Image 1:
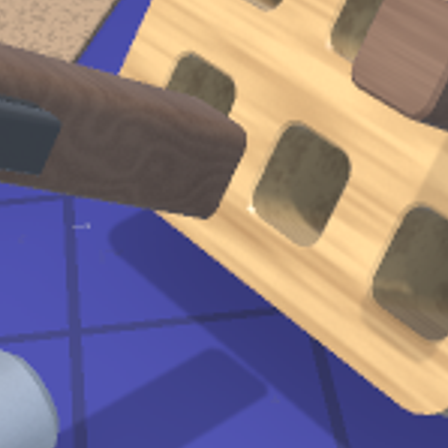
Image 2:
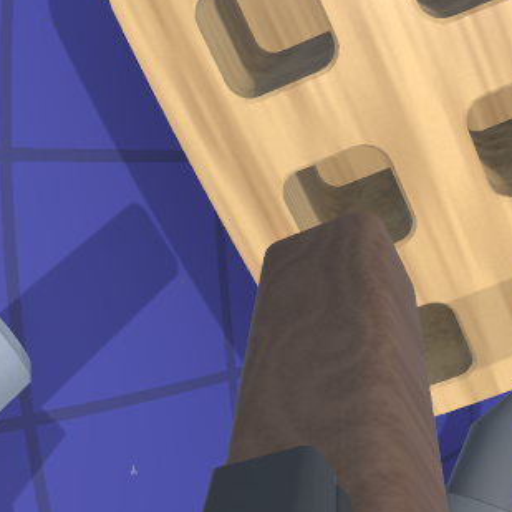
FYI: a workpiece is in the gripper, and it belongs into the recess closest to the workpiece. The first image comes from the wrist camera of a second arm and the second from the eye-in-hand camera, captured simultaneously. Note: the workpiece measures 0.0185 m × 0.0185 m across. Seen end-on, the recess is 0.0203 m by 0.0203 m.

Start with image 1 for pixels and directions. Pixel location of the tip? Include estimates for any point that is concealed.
(201, 158)
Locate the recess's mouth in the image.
(297, 184)
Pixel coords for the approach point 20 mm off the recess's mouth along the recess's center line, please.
(228, 167)
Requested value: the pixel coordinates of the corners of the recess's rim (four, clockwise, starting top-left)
(287, 116), (355, 160), (308, 254), (243, 207)
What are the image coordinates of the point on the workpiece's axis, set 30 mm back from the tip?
(81, 130)
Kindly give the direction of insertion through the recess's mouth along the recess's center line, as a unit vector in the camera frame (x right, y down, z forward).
[0.65, 0.12, 0.75]
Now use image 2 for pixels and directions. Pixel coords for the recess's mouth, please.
(347, 209)
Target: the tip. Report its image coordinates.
(340, 274)
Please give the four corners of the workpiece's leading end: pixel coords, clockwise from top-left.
(263, 248), (370, 207), (413, 297), (313, 332)
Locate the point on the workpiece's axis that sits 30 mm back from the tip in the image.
(339, 419)
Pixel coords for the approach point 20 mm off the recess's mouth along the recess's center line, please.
(346, 265)
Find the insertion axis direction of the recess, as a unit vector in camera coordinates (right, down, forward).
[0.01, -0.32, 0.95]
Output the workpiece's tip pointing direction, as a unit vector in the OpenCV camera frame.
[-0.01, -0.36, 0.93]
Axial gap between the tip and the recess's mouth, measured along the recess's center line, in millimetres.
25.4 mm
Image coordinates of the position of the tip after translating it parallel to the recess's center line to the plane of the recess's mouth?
(343, 201)
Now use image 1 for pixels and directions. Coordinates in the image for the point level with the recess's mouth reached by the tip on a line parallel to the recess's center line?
(291, 180)
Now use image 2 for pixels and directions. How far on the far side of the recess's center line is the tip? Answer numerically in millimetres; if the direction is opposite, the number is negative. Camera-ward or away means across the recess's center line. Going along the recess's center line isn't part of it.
-1.6
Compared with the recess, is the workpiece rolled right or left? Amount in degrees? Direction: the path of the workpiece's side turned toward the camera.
0°
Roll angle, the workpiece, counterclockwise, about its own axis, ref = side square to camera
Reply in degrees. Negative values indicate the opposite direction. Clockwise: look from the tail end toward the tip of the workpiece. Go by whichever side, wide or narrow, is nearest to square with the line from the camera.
+24
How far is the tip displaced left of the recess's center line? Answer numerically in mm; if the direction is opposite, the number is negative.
+0.8
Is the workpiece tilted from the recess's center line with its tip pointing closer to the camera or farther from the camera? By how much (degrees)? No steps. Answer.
closer, 2°
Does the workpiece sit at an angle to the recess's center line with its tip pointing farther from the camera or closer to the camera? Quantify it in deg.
closer, 2°
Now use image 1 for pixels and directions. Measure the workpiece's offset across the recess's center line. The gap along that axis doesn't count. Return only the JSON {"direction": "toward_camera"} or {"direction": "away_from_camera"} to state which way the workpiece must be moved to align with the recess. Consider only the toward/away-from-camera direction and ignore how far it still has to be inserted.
{"direction": "toward_camera"}
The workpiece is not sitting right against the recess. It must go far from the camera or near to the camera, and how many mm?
Near to the camera, by 1.8 mm.
